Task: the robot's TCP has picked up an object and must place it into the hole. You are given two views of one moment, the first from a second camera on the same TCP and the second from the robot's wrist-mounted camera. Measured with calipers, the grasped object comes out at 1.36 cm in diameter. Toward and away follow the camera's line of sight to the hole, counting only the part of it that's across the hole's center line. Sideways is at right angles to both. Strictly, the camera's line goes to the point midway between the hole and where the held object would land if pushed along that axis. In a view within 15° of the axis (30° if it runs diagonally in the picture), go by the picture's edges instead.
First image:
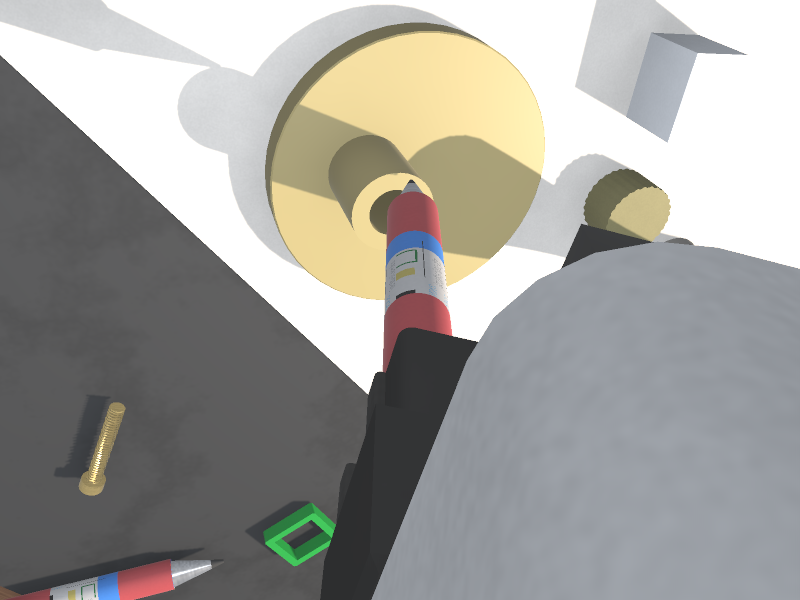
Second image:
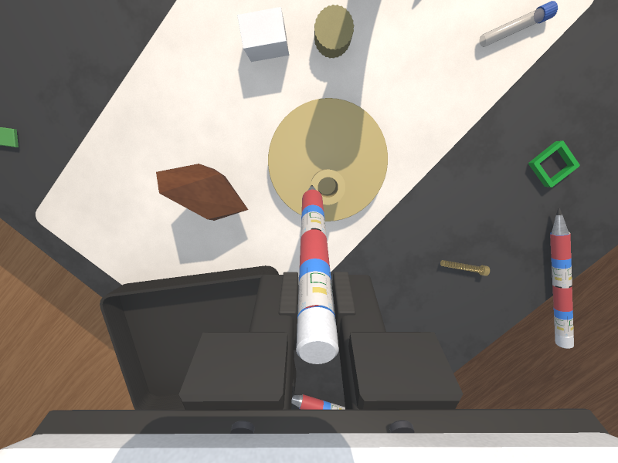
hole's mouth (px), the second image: (327, 187)
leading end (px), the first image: (411, 181)
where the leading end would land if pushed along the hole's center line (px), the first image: (407, 176)
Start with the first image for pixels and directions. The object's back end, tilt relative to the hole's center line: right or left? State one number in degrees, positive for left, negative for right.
13
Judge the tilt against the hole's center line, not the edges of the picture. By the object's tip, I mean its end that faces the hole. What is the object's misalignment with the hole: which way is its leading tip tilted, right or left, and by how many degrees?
Right, 13 degrees
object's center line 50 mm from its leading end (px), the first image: (414, 264)
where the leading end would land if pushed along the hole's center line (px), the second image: (311, 185)
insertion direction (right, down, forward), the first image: [-0.32, -0.55, 0.78]
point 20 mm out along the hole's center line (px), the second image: (329, 189)
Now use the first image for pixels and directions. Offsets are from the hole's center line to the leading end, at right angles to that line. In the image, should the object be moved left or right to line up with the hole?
Left
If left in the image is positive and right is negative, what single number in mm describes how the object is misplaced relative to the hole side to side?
-9.7 mm
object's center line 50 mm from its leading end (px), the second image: (312, 218)
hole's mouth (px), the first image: (393, 212)
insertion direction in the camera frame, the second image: [0.02, -0.22, 0.97]
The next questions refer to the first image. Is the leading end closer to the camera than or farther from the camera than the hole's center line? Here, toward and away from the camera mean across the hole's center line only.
closer
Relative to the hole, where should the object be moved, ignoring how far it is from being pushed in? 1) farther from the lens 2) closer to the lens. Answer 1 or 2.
1
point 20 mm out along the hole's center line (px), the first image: (415, 245)
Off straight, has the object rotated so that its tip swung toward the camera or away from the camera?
Away from the camera
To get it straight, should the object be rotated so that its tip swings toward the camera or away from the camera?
Toward the camera
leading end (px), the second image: (311, 185)
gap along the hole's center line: 3.3 mm
